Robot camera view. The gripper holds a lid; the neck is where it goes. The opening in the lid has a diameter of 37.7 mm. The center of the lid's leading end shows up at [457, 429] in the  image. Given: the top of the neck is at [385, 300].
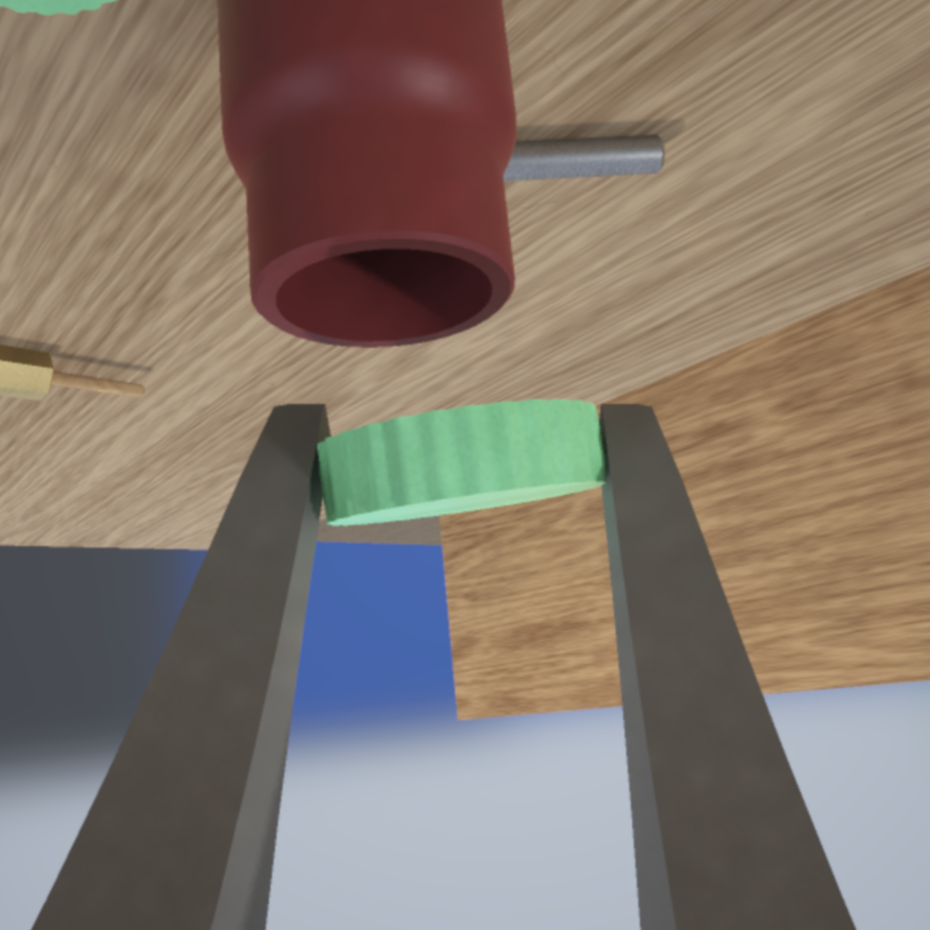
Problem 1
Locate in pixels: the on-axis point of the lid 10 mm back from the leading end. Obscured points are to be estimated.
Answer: [466, 493]
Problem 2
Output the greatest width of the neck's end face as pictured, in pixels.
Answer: 254
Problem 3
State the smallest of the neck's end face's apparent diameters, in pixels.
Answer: 107
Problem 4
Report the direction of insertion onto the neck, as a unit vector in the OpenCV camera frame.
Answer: [-0.10, -0.96, 0.25]
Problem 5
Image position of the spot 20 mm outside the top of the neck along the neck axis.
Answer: [396, 436]
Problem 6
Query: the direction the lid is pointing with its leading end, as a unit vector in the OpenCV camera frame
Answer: [-0.15, -0.98, 0.09]
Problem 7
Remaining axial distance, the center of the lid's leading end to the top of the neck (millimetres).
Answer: 15.1 mm
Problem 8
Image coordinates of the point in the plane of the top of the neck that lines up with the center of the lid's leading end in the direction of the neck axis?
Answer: [448, 337]
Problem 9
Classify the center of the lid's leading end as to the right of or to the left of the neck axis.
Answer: right
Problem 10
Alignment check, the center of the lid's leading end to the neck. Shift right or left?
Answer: left
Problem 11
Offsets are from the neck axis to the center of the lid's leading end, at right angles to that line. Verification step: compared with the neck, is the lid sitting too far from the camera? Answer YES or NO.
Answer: YES
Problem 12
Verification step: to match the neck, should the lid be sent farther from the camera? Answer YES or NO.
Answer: NO
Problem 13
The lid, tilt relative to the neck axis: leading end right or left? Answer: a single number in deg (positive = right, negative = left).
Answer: -3
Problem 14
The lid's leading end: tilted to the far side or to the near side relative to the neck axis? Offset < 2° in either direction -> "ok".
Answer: near side
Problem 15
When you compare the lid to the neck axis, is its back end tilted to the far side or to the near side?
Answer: far side
